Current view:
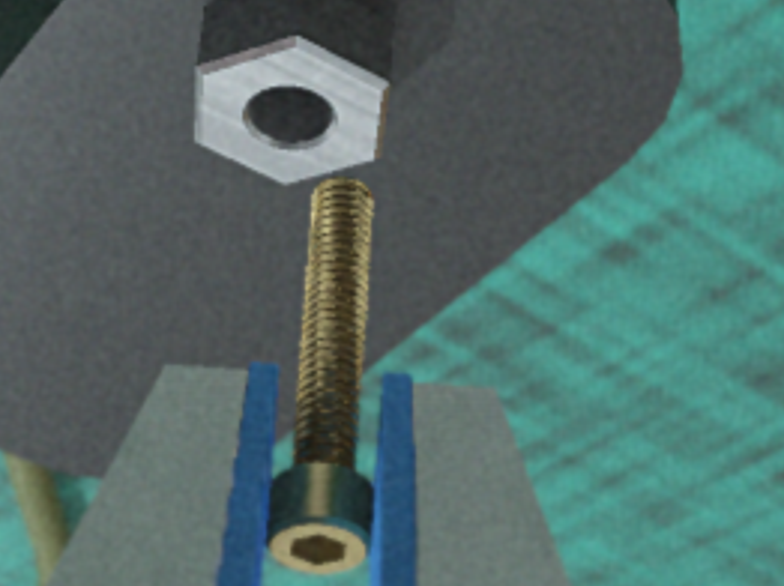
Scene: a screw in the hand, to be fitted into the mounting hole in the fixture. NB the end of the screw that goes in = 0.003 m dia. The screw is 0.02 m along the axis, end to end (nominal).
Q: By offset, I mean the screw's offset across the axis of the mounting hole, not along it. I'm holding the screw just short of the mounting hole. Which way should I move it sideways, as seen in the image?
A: Left.
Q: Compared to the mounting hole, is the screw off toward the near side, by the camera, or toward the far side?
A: Toward the near side, 2.0 mm.
